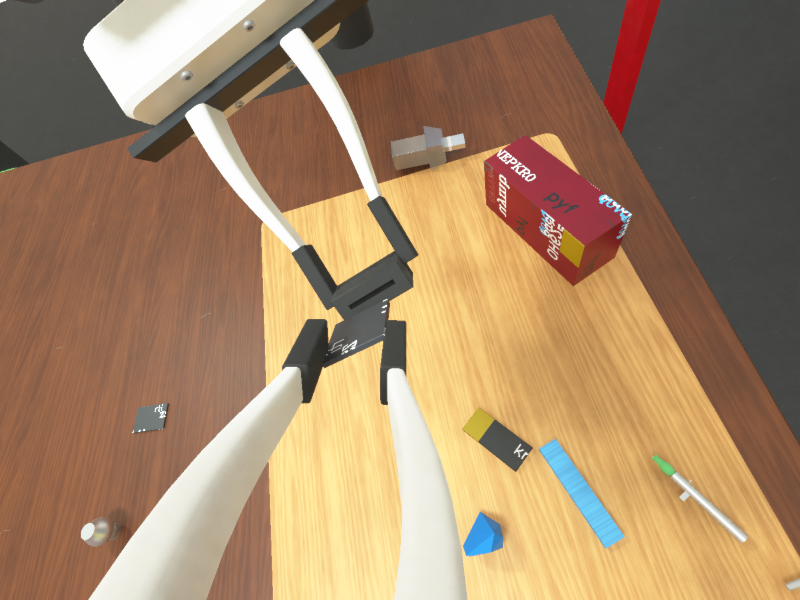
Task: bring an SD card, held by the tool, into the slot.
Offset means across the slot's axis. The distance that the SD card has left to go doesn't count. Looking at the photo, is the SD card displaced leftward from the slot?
Yes
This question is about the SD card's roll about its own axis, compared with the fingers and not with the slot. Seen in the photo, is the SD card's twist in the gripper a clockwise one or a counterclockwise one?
It's a counterclockwise twist.
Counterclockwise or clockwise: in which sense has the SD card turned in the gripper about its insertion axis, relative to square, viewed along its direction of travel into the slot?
Counterclockwise
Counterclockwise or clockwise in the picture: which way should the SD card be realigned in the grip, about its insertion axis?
clockwise
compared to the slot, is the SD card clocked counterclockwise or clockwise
clockwise
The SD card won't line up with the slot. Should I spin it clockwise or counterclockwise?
Spin it 4° counterclockwise.
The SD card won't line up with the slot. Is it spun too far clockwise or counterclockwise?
It's spun 4° too far clockwise.
